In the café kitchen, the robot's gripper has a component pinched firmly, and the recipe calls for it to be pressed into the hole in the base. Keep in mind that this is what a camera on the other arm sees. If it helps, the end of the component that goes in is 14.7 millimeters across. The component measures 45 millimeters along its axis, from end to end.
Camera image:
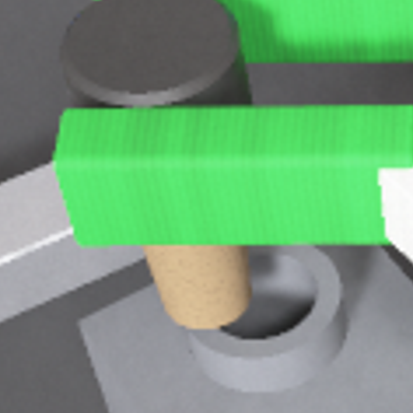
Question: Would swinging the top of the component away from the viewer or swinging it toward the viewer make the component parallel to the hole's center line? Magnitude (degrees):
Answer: 1° away
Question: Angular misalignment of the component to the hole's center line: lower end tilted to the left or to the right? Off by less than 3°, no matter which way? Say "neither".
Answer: neither
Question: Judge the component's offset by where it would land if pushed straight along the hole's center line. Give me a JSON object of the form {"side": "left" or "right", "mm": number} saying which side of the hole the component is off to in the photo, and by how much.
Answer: {"side": "left", "mm": 7}
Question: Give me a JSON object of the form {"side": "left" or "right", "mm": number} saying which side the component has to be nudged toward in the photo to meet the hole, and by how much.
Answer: {"side": "right", "mm": 7}
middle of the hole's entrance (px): (260, 295)
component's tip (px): (207, 295)
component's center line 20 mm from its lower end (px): (183, 189)
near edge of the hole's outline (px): (271, 337)
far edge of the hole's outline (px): (250, 255)
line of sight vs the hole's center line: 42°
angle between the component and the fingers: 90°
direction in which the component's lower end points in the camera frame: [0.01, 0.59, 0.81]
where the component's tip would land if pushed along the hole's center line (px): (209, 304)
